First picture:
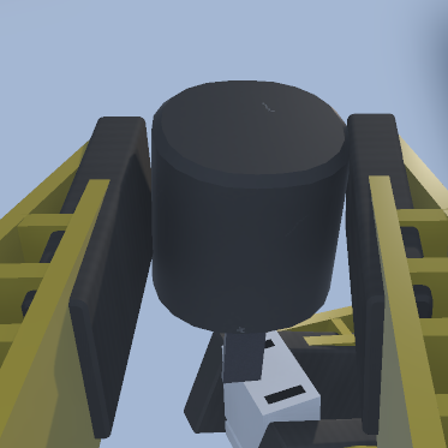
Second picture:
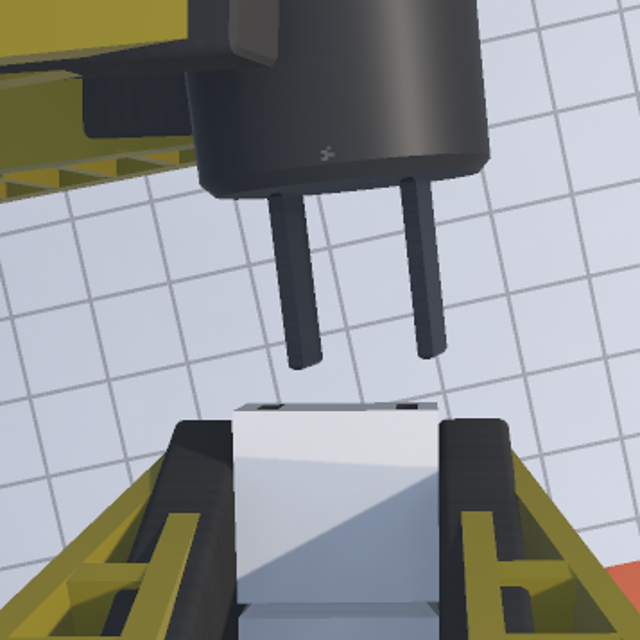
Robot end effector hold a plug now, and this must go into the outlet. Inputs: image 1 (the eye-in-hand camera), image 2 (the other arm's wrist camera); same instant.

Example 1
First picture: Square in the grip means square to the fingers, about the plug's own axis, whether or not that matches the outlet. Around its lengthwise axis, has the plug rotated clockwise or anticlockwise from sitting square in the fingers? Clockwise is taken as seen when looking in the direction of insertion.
Anticlockwise
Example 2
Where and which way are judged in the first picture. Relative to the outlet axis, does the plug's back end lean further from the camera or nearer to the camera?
Nearer
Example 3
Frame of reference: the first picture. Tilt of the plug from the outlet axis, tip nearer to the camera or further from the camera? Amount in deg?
4° further
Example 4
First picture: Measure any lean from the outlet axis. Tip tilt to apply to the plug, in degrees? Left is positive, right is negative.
-5°
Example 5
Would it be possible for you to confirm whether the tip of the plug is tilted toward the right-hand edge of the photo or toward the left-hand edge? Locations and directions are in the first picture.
It is tilted toward the left-hand edge.
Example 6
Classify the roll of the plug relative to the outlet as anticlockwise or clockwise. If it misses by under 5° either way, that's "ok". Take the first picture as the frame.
Clockwise
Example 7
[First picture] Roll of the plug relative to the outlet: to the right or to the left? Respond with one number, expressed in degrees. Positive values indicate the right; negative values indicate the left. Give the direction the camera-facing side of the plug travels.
-13
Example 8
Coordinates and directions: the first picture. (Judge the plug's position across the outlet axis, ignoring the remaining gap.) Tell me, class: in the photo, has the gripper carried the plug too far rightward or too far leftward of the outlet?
It has carried it too far leftward.
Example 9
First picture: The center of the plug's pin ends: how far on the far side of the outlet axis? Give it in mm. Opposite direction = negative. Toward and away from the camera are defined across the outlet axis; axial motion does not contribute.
0.5
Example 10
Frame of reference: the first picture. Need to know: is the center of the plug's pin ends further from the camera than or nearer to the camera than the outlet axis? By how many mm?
0.5 mm further
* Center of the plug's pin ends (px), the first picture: (235, 351)
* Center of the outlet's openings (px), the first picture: (269, 370)
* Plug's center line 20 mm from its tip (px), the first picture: (242, 262)
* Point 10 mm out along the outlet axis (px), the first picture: (269, 325)
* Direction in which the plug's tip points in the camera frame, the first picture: [-0.11, 0.77, 0.62]
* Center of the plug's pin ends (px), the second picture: (369, 361)
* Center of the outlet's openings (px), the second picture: (338, 406)
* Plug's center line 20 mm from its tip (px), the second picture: (345, 147)
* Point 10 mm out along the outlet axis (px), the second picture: (337, 297)
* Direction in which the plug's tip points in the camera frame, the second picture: [0.10, 0.97, 0.22]
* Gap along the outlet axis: 4.0 mm
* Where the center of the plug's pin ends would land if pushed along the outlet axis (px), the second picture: (369, 402)
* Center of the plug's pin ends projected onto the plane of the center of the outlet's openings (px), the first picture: (235, 369)
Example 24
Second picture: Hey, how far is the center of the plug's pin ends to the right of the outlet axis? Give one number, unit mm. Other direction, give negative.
2.9
